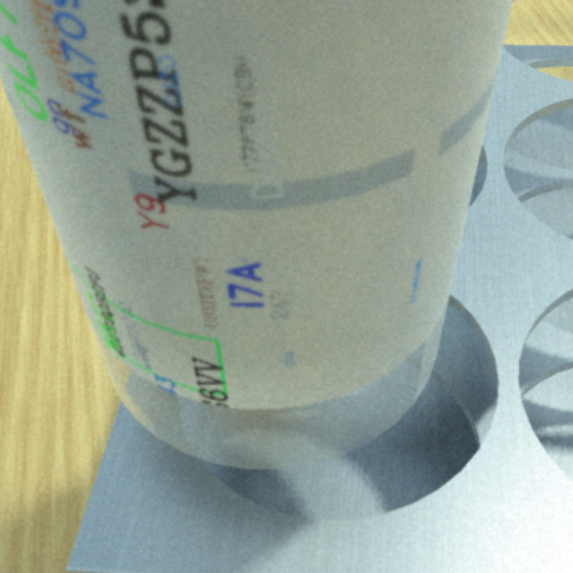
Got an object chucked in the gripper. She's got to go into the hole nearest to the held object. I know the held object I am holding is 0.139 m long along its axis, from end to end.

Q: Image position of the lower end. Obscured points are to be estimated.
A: [273, 328]

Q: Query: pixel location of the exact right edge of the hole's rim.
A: [493, 355]

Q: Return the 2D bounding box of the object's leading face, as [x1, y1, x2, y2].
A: [120, 222, 424, 464]

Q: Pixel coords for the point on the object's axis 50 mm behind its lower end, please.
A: [257, 82]

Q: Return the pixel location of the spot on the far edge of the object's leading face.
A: [265, 222]

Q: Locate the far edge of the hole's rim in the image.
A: [321, 260]

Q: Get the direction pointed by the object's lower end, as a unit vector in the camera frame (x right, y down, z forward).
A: [-0.02, 0.62, 0.79]

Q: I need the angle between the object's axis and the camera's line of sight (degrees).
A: 39 deg

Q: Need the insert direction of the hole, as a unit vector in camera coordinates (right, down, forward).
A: [0.04, 0.64, 0.77]

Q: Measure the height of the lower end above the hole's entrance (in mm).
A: 10.9 mm

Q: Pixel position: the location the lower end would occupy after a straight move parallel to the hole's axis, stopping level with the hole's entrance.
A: [279, 365]

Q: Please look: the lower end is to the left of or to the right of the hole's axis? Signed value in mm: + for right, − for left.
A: -10.6

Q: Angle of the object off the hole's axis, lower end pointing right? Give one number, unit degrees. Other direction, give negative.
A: -3

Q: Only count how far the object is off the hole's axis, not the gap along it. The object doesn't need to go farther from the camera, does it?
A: No, it doesn't.

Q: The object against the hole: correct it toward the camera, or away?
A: toward the camera

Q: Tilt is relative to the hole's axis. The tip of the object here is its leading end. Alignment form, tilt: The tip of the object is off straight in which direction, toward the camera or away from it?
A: The tip is off straight by 2° away from the camera.

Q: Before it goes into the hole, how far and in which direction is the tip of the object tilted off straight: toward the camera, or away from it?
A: 2° away from the camera
